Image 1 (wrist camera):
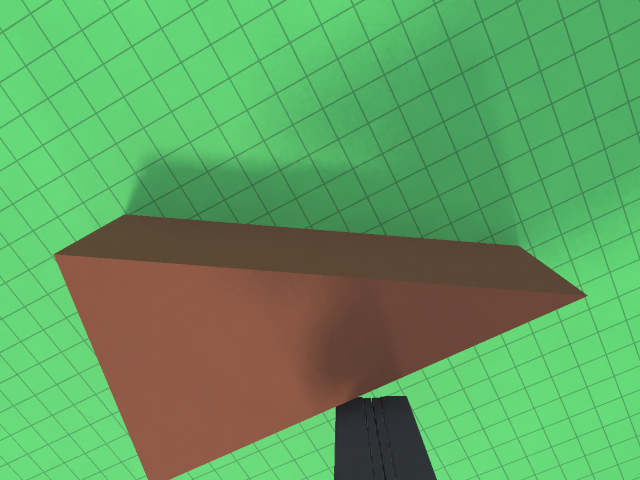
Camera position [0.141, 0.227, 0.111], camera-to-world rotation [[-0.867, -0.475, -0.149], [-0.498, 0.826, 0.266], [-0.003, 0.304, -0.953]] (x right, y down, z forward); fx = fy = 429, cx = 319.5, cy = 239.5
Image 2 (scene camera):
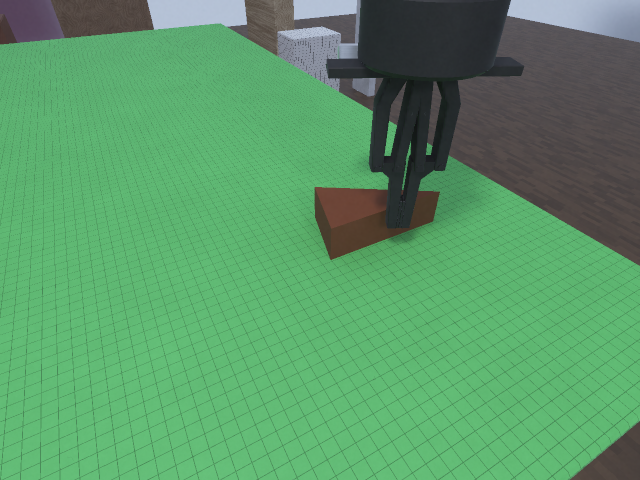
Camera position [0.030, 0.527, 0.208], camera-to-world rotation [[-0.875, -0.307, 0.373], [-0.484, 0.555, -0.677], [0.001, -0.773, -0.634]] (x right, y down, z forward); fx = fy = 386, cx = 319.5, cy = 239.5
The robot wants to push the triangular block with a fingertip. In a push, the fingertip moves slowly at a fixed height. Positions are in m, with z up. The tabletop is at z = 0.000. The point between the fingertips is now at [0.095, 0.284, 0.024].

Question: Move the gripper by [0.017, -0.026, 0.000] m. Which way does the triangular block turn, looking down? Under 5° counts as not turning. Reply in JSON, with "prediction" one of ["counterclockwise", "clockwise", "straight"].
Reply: {"prediction": "counterclockwise"}
